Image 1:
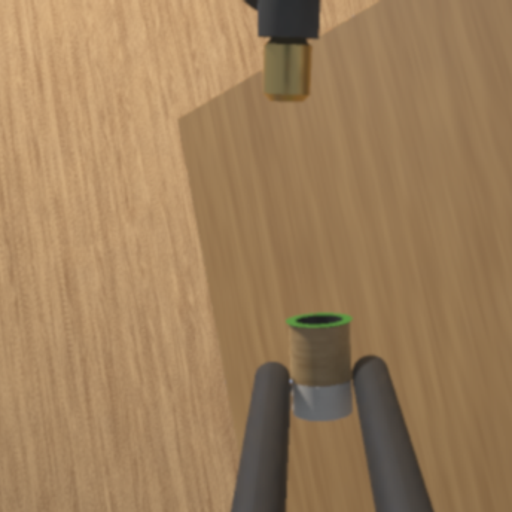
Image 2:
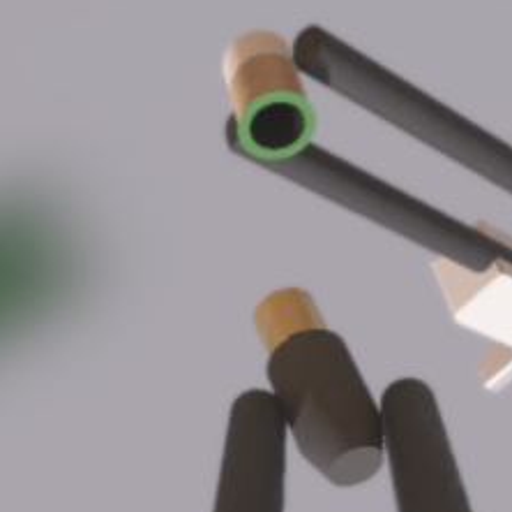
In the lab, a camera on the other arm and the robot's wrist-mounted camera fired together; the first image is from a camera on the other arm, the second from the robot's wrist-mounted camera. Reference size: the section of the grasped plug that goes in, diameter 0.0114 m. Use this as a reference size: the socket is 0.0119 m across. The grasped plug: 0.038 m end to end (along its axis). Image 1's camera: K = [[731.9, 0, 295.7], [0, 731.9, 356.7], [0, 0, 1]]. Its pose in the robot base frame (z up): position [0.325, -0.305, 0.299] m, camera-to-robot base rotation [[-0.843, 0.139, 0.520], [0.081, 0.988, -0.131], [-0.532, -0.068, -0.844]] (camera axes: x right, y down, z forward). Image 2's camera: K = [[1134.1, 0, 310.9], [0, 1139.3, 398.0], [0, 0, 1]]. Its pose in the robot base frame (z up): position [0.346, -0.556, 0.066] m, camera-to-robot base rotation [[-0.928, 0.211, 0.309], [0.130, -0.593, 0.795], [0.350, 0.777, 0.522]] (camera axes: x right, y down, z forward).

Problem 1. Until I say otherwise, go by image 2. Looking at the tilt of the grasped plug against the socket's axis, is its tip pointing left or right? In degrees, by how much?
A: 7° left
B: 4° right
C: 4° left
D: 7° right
A

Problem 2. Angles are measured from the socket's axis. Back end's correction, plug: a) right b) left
b

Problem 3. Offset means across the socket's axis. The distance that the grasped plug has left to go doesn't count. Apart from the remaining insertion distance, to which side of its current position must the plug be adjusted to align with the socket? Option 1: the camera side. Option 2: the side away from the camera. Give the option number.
2

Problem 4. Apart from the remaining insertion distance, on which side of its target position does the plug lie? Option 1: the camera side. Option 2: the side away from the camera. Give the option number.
1

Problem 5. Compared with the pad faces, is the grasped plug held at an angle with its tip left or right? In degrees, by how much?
17° left

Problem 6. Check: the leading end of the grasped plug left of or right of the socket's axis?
left

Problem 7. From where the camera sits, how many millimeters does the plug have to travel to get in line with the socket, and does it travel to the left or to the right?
9 mm, to the right
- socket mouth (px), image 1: [319, 319]
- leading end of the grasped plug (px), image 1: [286, 101]
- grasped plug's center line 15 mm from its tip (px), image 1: [288, 33]
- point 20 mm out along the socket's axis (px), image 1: [315, 238]
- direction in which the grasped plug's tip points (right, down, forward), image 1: [-0.04, 0.93, 0.35]
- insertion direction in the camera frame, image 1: [0.05, 0.96, 0.26]
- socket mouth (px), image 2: [277, 126]
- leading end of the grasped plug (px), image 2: [280, 305]
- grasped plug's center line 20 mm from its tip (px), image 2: [318, 385]
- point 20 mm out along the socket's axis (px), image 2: [295, 186]
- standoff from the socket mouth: 0.052 m
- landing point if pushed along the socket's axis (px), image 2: [234, 130]
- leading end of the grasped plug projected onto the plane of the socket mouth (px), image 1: [297, 315]
